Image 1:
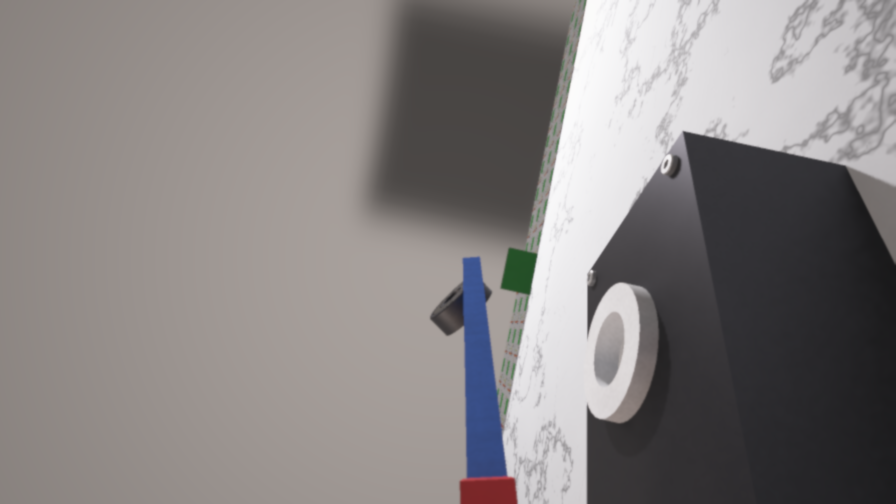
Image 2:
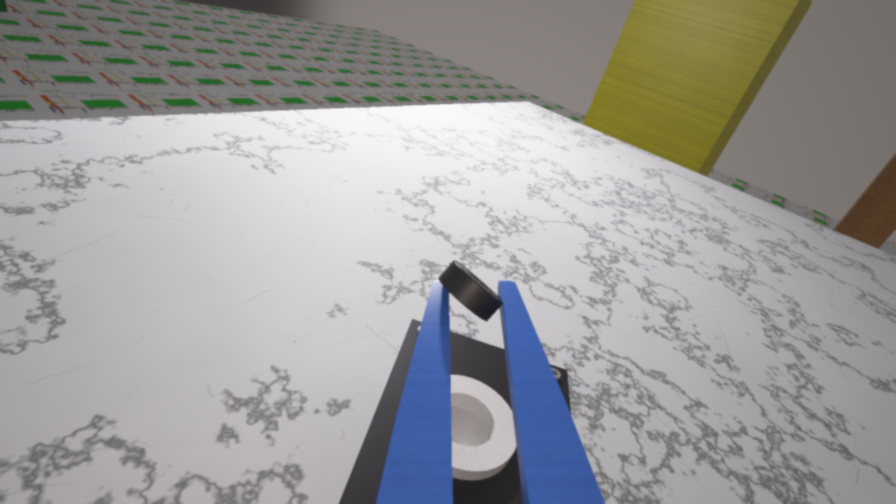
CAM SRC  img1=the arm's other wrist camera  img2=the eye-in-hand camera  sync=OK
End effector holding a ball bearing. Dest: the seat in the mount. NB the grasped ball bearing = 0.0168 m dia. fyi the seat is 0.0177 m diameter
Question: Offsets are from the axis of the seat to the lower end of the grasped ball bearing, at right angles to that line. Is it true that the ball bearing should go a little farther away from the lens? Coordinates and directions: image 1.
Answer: No

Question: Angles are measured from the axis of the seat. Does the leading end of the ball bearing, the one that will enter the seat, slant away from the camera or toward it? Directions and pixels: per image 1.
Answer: away

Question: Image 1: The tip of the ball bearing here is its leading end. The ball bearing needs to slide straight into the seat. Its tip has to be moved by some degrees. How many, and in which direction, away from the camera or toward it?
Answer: 9 degrees, toward the camera.

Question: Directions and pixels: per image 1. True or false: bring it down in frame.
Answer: True

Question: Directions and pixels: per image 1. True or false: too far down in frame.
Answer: False

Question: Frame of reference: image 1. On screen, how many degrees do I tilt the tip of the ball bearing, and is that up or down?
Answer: 33°, up
